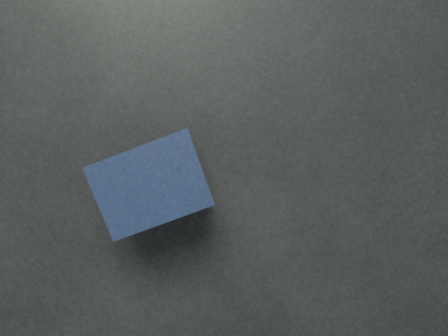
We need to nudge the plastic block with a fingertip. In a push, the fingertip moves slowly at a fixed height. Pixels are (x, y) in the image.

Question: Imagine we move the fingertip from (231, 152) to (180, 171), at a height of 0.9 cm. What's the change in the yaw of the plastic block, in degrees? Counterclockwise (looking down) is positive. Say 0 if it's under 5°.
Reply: 0
